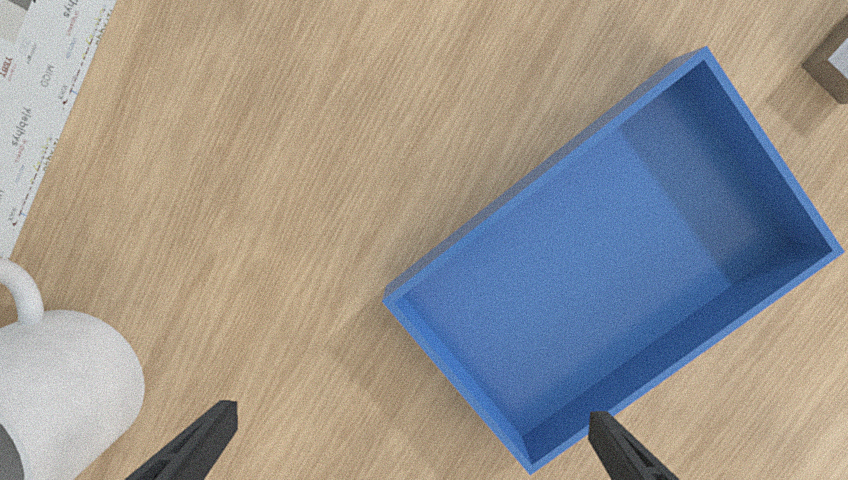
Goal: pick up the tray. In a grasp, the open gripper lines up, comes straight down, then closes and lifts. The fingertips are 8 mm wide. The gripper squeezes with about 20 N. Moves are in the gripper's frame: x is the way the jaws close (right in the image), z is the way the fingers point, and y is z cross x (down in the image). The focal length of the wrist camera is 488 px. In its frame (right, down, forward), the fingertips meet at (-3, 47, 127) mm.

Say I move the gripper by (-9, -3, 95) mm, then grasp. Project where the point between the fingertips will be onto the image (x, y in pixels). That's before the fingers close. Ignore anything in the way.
(398, 301)

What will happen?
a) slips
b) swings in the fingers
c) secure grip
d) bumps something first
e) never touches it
e
